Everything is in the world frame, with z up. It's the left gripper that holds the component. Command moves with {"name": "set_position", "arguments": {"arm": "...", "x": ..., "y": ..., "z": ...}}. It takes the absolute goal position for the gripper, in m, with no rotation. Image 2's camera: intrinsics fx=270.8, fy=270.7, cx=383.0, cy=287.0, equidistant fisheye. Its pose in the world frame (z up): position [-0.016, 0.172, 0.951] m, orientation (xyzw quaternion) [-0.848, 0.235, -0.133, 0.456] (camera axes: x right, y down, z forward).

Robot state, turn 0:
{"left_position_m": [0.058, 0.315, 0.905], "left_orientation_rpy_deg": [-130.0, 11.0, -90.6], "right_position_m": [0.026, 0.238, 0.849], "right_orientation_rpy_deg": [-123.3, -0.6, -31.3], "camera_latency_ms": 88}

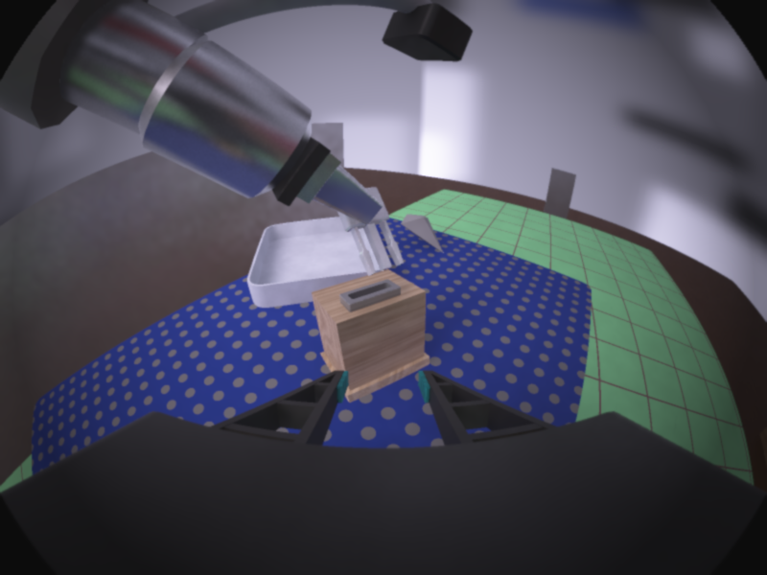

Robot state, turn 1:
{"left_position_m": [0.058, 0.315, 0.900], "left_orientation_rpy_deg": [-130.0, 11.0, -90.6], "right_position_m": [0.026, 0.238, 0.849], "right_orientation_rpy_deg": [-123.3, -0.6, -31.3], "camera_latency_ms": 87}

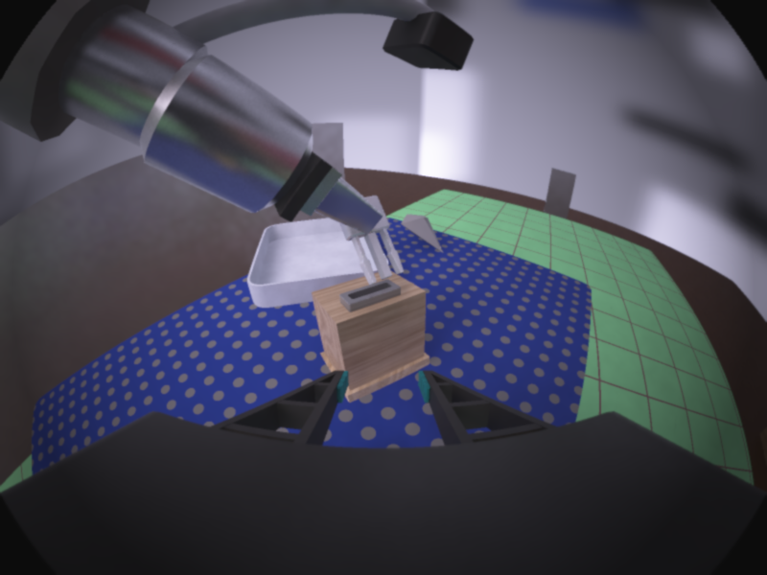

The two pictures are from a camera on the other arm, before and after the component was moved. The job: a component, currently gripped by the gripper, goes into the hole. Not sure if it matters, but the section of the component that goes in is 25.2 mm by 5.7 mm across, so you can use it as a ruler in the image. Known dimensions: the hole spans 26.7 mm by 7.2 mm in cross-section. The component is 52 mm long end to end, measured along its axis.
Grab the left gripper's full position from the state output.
[0.058, 0.315, 0.900]

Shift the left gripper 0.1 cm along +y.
{"name": "set_position", "arguments": {"arm": "left", "x": 0.058, "y": 0.316, "z": 0.900}}

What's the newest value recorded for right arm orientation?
[-123.3, -0.6, -31.3]
